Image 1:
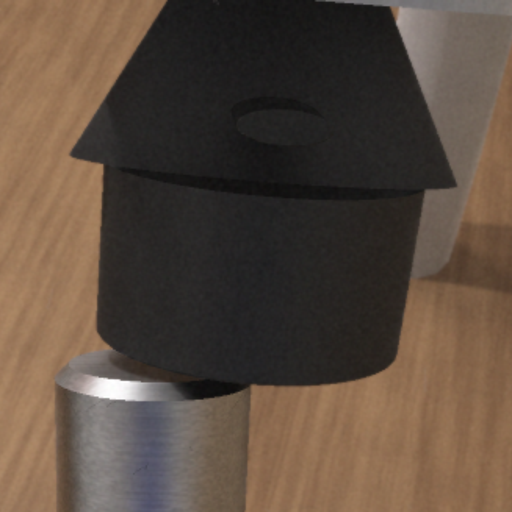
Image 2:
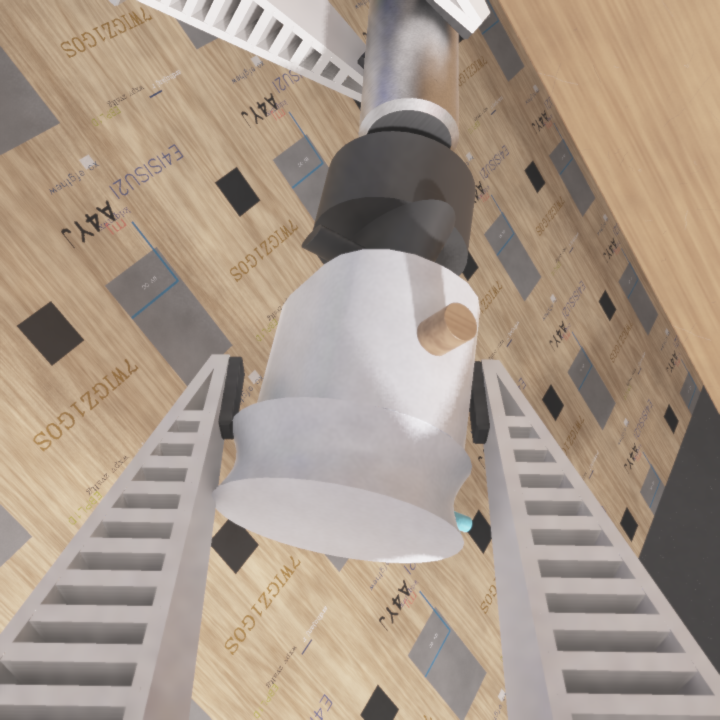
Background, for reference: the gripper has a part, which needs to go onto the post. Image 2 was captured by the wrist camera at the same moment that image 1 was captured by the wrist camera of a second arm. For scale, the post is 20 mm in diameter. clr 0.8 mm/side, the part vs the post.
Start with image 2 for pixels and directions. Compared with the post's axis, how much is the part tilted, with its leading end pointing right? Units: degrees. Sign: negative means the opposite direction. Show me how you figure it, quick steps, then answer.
Leading end at [400, 187]
50 mm back along its center line: [360, 398]
If it were straight, that would be at [392, 402]
The difference has a component of 31.6 px left
At about 5.62 px/mm, that's 31.6 / 5.62 = 5.6 mm
Its back end leans asin(5.6 / 50) = 6° that way, so its leading end points right
Final answer: 6
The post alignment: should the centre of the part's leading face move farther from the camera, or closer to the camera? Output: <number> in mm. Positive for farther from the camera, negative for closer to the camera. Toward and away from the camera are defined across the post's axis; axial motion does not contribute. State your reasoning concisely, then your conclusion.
Image 2: leading end at [400, 187], post at [408, 143]
Image 1: leading end at [245, 338], post at [153, 363]
Let g be the gap along the axis, d the offset away from image 2's camera, and s the offset to the right in image 2
s ≈ -1.1 mm
In image 2 it looks 8.9 mm out along the axis: 0.71 g + 0.71 d = 8.9
In image 1 it looks 2.8 mm out along the axis: 0.98 g + 0.11 d + 0.17 s = 2.8
Solving: g = 1.8 mm, d = 10.7 mm
Final answer: -10.7
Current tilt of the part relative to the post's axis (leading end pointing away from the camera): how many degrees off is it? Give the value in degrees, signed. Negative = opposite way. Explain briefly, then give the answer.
Leading end at [400, 187]
50 mm back along its center line: [360, 398]
If it were straight, that would be at [392, 402]
The difference has a component of 1.1 px closer to the camera
At about 2.4 px/mm, that's 1.1 / 2.4 = 0.5 mm
Its back end leans asin(0.5 / 50) = 1° that way, so its leading end points farther from the camera
Final answer: 1
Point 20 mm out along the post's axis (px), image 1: [156, 154]
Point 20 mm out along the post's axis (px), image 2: [405, 222]
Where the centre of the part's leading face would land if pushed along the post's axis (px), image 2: [401, 180]
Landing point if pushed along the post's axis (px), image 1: [245, 356]
